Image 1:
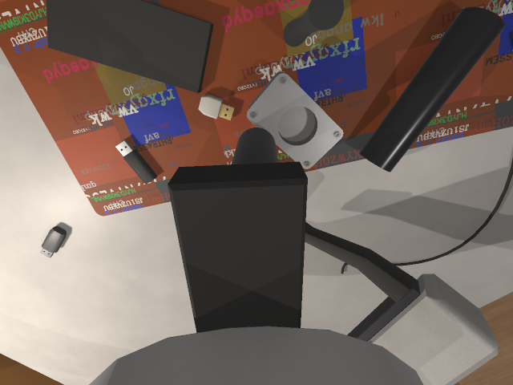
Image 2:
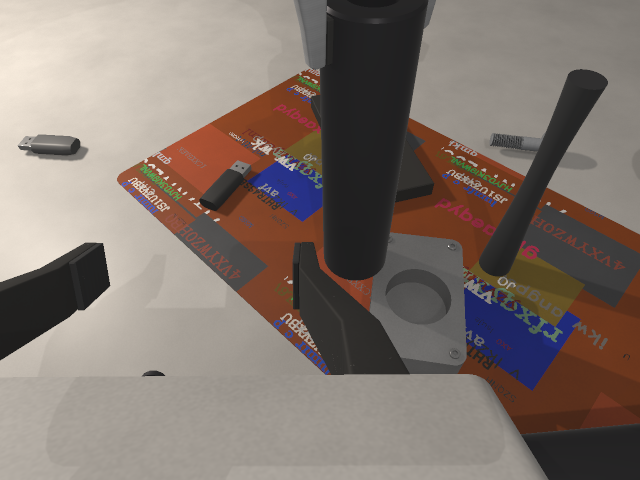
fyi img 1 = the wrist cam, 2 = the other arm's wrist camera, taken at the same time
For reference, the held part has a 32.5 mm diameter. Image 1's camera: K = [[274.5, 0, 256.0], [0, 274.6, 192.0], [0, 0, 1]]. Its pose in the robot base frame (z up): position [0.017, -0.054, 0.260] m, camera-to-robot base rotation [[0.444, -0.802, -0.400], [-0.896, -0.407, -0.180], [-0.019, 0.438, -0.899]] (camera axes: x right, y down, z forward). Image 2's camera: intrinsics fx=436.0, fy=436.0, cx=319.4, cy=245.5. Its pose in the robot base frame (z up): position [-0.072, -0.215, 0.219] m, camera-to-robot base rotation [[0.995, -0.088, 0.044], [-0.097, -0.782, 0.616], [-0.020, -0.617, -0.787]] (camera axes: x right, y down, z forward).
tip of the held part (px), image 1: [256, 146]
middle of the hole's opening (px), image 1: [297, 126]
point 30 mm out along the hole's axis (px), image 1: [302, 135]
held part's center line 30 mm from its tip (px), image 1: [255, 158]
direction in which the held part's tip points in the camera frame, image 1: [0.02, -0.44, 0.90]
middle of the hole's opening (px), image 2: [418, 295]
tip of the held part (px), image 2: [354, 254]
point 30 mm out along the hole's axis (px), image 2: [428, 260]
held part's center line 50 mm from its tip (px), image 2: [359, 185]
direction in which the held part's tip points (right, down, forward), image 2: [0.02, 0.62, 0.79]
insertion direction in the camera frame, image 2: [0.02, 0.62, 0.79]
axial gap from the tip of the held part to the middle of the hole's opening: 7.1 mm
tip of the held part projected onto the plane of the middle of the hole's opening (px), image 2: [354, 262]
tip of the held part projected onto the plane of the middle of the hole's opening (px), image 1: [256, 144]

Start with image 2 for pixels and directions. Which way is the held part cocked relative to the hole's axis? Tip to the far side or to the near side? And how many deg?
0.0 degrees

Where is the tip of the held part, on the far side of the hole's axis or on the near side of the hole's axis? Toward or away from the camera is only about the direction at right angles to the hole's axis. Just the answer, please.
far side

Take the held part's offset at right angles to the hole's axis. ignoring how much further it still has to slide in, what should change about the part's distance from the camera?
make it closer

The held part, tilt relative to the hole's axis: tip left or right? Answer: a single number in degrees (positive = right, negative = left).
0.0

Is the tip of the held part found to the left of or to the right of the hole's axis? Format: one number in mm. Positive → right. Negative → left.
-35.5

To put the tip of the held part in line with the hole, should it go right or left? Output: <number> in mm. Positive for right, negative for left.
35.5

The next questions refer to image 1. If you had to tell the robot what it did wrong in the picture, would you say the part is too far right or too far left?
I'd say it's too far left.

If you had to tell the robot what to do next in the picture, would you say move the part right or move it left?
I'd say move it right.
